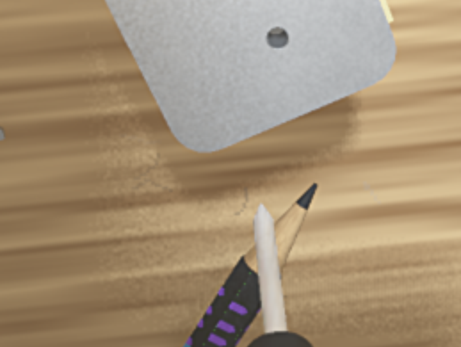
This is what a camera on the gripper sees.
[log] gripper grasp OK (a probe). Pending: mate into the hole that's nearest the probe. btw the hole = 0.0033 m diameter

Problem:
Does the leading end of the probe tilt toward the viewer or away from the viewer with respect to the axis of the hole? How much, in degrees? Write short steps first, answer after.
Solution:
If it were straight, the probe would be seen about 25° from end-on
It's seen about 33° from end-on
Its tail end leans 33 - 25 = 8° away from the viewer, so its leading end points toward the viewer
=> 8° toward
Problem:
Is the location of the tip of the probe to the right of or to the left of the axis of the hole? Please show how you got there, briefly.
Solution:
Leading end at (261, 204), hole at (277, 38)
Gap along the axis ≈ 44.4 mm
Pushed straight in, it lands at (250, 88)
Its miss has a component of 32.7 px to the left
Scale that way ≈ 6.27 px/mm
Offset = 32.7 / 6.27 = 5.2 mm
=> left
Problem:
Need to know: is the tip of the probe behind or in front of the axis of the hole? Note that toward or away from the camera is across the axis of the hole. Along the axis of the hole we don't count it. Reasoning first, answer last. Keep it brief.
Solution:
Leading end at (261, 204), hole at (277, 38)
Gap along the axis ≈ 44.4 mm
Pushed straight in, it lands at (250, 88)
Its miss has a component of 46.6 px away from the viewer
Scale that way ≈ 6.16 px/mm
Offset = 46.6 / 6.16 = 7.6 mm
=> behind
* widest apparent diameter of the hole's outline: 21 px
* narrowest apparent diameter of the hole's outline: 20 px
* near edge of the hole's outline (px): (276, 28)
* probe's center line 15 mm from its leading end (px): (268, 271)
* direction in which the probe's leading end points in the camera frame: [-0.10, -0.67, 0.73]
